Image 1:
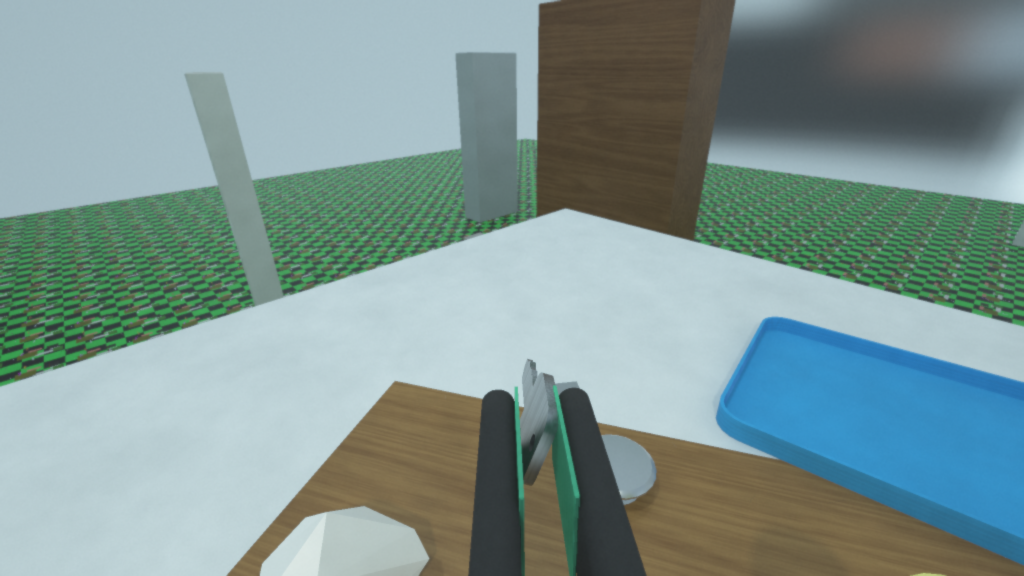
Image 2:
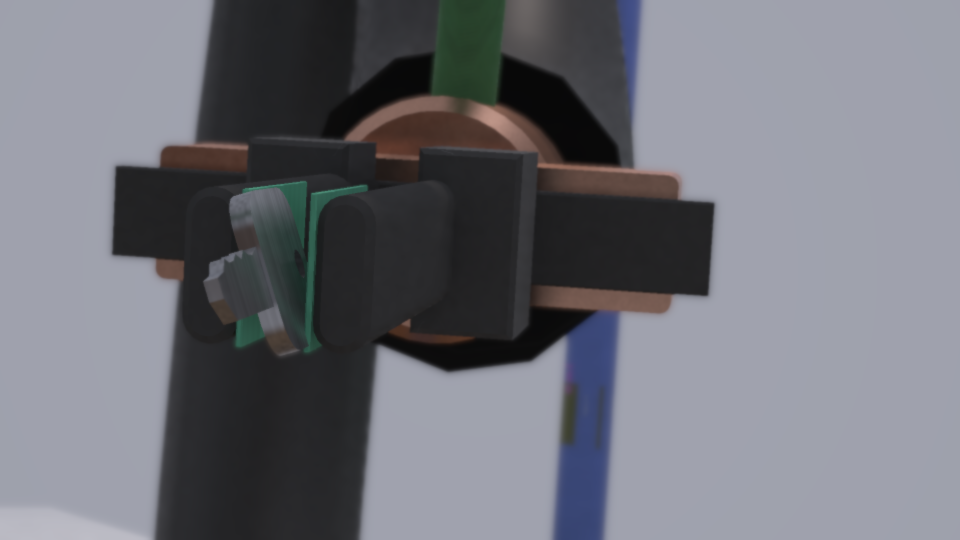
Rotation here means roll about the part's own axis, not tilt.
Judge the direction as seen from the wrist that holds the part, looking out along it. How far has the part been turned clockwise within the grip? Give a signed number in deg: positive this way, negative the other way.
20
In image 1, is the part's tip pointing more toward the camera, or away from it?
Away
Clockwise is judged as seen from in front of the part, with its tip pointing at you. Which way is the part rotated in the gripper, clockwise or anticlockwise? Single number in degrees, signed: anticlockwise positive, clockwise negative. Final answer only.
20
